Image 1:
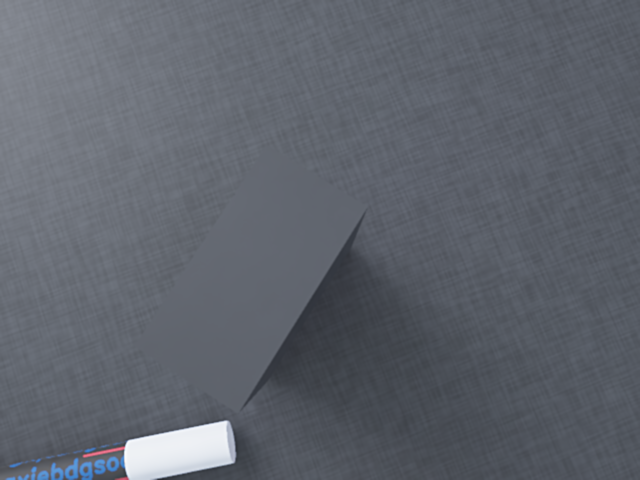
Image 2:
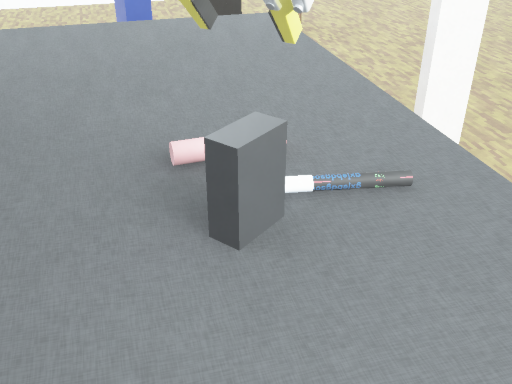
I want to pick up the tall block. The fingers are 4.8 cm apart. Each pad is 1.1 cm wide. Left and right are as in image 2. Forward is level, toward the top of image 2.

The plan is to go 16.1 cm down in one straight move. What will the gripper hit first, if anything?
Nothing
